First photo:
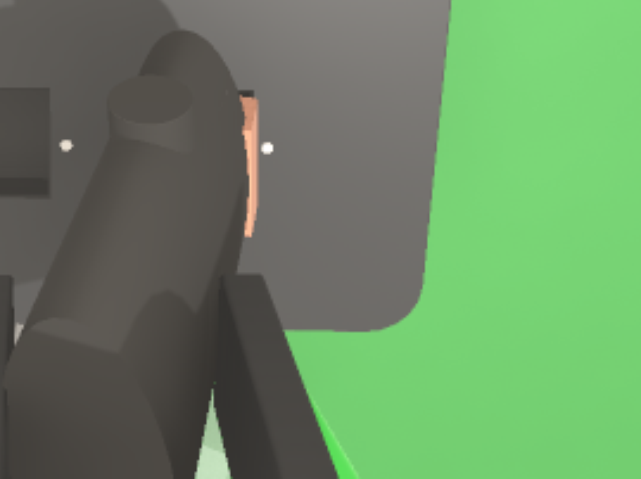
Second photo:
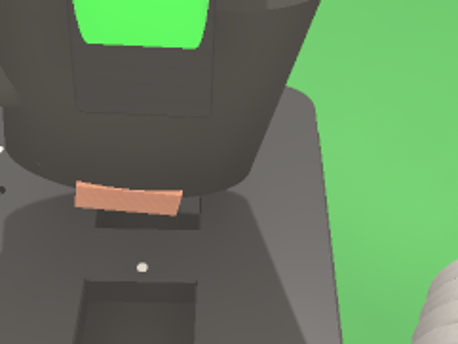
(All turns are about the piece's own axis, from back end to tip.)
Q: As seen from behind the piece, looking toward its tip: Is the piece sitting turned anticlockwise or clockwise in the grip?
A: Anticlockwise
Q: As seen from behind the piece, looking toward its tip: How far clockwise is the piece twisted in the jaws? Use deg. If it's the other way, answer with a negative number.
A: -5
